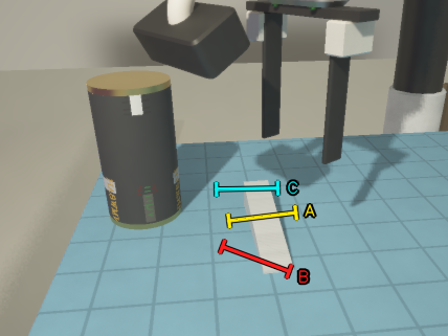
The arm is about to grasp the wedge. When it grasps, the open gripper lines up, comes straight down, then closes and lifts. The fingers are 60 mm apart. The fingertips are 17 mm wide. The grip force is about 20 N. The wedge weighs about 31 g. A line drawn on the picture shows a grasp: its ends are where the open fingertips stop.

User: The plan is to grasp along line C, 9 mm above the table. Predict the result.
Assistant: The fingers miss it, and close on air.
